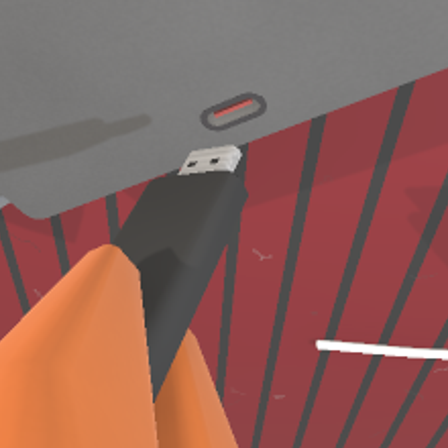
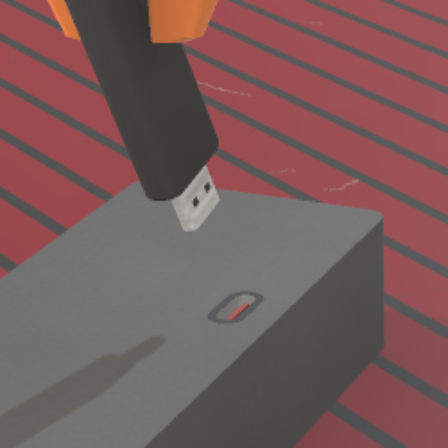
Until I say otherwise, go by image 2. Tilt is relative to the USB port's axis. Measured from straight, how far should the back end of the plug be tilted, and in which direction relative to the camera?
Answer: 7°, away from the camera
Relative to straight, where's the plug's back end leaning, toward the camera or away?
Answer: It's leaning toward the camera.
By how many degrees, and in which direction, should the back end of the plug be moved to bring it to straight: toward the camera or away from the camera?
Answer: 7°, away from the camera
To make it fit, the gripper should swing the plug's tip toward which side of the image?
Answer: Left
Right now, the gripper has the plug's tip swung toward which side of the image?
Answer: Right
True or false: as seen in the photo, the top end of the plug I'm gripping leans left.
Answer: True
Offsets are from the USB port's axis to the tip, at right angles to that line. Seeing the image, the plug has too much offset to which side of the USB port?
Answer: The left
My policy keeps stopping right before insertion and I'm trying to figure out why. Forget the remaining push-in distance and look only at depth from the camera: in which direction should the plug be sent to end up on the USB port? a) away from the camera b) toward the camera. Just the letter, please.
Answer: b
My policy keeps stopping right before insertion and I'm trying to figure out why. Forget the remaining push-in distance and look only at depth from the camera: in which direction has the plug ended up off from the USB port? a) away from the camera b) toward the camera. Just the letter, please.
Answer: a
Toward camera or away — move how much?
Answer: 2.2 mm toward the camera.
